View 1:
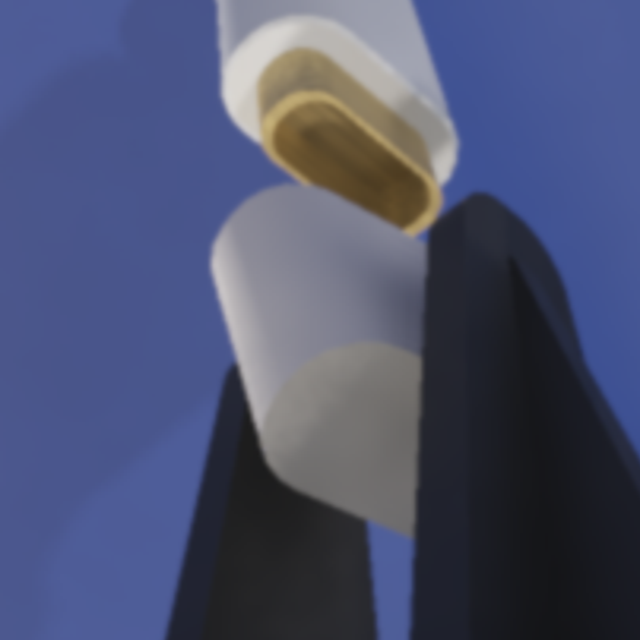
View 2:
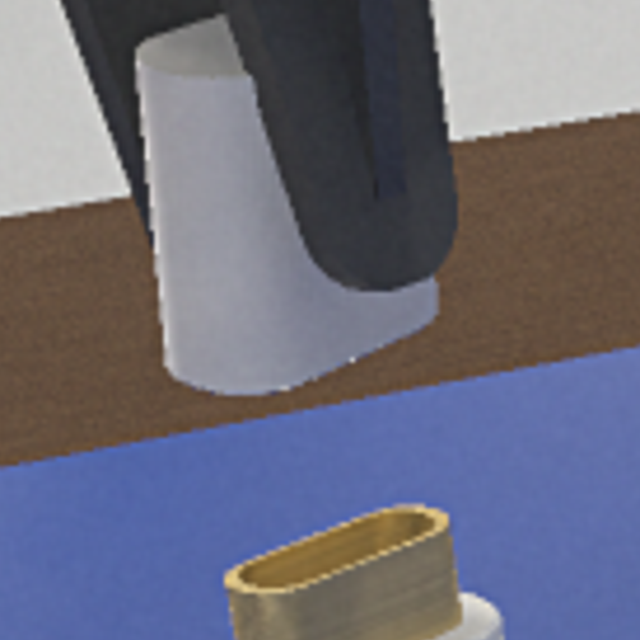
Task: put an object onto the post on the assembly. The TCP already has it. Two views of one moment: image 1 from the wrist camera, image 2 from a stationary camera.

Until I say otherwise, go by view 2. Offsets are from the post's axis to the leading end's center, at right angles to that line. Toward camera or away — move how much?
3 mm toward the camera.

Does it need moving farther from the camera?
No.

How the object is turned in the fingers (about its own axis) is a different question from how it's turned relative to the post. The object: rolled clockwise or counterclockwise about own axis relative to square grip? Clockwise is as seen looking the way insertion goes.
counterclockwise

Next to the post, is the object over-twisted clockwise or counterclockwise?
counterclockwise

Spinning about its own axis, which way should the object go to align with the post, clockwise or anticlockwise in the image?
It should go clockwise.

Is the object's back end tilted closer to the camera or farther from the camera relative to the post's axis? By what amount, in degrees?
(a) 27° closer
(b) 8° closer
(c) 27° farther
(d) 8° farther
b

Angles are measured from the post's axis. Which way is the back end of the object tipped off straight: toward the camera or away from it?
The back end is tipped toward the camera.
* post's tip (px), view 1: [353, 169]
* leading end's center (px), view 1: [347, 282]
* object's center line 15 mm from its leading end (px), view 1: [382, 360]
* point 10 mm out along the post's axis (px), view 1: [363, 217]
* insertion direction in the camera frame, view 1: [-0.12, -0.55, 0.83]
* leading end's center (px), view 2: [305, 336]
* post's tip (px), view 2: [338, 548]
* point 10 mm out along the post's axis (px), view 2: [323, 452]
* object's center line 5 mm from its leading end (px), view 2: [301, 288]
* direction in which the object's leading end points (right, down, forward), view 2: [-0.01, 0.85, 0.52]
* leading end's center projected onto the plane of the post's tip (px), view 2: [337, 538]
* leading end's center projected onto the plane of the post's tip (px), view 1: [328, 174]

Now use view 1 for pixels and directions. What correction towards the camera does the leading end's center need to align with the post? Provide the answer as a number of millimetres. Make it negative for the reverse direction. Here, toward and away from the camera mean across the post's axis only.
0

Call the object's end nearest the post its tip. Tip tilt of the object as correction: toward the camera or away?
As correction, the tip should be tilted 5° toward the camera.
